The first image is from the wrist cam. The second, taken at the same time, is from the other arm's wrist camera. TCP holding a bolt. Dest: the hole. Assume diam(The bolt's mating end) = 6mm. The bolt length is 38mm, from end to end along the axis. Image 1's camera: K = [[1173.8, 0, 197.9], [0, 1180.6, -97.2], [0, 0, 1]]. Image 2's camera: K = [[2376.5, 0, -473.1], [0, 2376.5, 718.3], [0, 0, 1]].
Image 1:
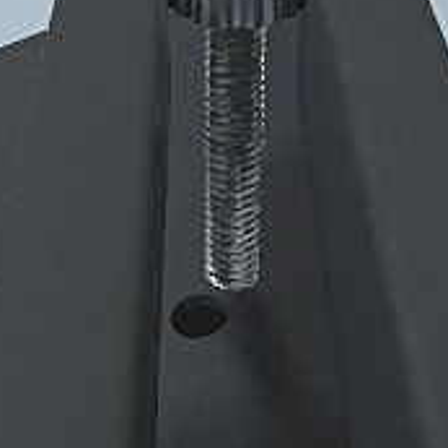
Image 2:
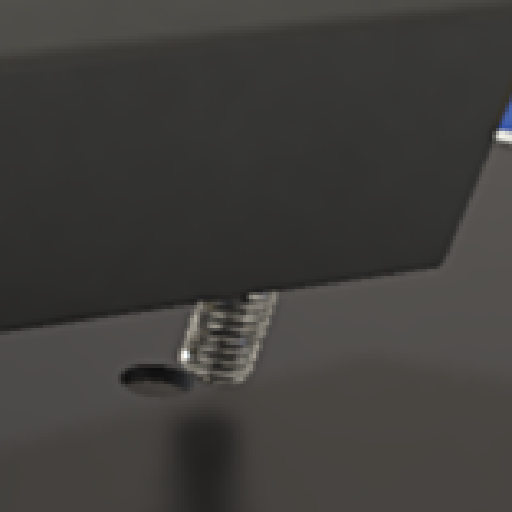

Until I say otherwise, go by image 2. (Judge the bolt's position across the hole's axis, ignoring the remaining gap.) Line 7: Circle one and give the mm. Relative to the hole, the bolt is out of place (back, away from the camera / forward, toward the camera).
Forward, toward the camera, 1.7 mm
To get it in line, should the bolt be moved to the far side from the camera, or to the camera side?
To the far side from the camera, 1.7 mm.
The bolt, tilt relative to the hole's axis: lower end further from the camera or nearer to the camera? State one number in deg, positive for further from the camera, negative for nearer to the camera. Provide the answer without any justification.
5
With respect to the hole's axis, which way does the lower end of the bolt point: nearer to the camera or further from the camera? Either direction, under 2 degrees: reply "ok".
further
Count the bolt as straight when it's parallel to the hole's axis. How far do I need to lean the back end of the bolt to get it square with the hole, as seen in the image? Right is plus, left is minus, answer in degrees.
-8°
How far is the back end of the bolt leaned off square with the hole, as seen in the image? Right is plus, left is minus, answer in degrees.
8°
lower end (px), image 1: x=232, y=274
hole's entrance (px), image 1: x=198, y=315
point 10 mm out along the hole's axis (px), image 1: x=184, y=243
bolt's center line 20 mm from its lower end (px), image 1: x=234, y=114
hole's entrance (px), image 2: x=156, y=380
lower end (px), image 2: x=213, y=367
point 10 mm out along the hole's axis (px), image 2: x=172, y=274
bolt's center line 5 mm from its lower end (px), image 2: x=231, y=317
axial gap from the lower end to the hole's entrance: 2.8 mm
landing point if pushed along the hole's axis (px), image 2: x=209, y=395
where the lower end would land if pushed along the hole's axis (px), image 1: x=236, y=294
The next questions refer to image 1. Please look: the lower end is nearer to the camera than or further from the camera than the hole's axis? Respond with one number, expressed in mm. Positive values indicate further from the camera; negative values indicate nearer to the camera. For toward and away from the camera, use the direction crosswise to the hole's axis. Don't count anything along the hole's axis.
2.0
